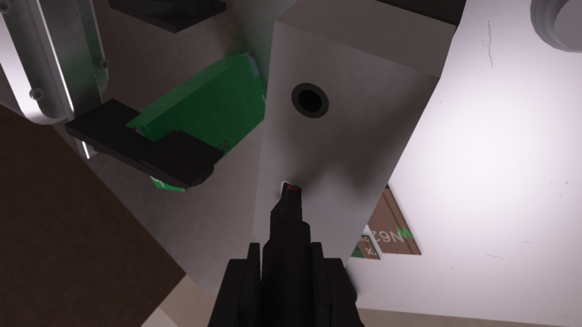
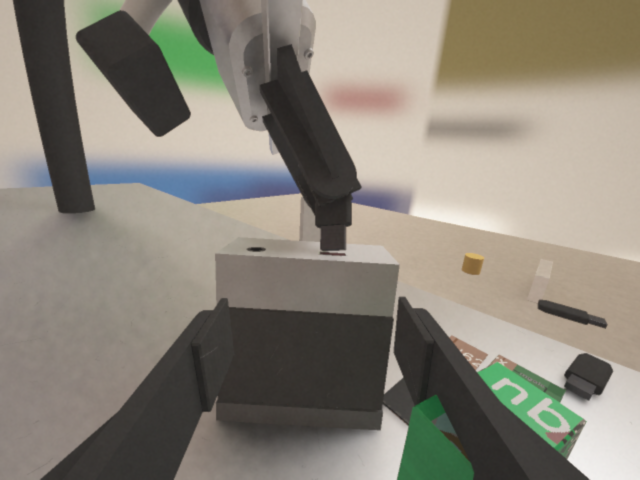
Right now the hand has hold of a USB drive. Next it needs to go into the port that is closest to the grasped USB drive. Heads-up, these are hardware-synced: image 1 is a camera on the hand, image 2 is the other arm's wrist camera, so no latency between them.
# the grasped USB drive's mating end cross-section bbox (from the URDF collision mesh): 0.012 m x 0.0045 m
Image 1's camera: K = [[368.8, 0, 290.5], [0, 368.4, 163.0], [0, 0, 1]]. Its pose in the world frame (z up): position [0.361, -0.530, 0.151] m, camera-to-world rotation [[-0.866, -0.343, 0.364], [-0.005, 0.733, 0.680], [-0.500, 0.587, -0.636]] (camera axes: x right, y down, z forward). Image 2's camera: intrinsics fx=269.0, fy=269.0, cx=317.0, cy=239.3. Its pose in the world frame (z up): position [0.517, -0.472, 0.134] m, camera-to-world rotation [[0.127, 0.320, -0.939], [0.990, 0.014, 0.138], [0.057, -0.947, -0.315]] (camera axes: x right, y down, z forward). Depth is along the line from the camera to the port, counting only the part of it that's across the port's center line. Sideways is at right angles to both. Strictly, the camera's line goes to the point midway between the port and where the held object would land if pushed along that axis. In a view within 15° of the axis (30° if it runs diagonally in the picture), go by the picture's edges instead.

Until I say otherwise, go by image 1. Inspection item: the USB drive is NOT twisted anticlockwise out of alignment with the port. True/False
True

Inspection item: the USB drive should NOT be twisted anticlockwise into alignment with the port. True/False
False

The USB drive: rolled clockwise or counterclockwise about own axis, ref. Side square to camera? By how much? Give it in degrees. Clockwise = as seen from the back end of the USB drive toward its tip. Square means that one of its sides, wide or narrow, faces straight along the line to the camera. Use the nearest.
27 degrees clockwise

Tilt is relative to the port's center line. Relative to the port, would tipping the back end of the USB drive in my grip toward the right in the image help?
No

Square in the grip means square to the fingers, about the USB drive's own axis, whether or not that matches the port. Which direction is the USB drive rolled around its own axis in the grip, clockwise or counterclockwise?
Clockwise
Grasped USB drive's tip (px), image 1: [285, 202]
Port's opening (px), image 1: [289, 198]
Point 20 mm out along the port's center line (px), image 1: [258, 250]
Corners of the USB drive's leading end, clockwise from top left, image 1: [287, 188], [301, 193], [283, 215], [270, 211]
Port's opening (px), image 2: [332, 253]
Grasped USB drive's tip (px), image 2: [333, 250]
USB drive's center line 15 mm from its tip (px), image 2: [333, 220]
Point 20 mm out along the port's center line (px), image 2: [335, 212]
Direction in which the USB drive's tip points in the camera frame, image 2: [-0.01, 0.98, -0.21]
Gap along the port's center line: 1.9 mm
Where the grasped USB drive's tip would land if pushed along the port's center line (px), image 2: [333, 254]
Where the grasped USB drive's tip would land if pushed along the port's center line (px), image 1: [288, 198]

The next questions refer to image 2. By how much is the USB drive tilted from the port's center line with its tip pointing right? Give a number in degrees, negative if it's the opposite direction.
+4

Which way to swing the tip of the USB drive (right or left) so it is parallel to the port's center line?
Left
